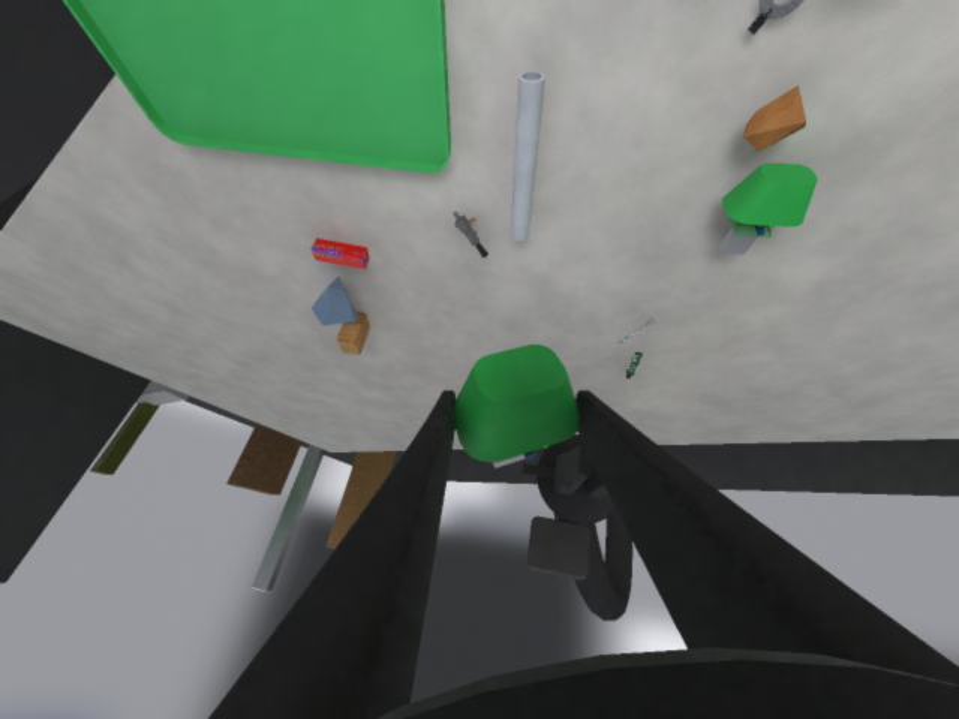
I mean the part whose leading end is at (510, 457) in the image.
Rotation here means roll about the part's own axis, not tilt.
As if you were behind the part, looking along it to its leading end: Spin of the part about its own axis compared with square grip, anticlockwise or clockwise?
anticlockwise
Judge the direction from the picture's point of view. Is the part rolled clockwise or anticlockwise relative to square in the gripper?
anticlockwise
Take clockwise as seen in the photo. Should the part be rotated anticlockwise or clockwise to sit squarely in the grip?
clockwise
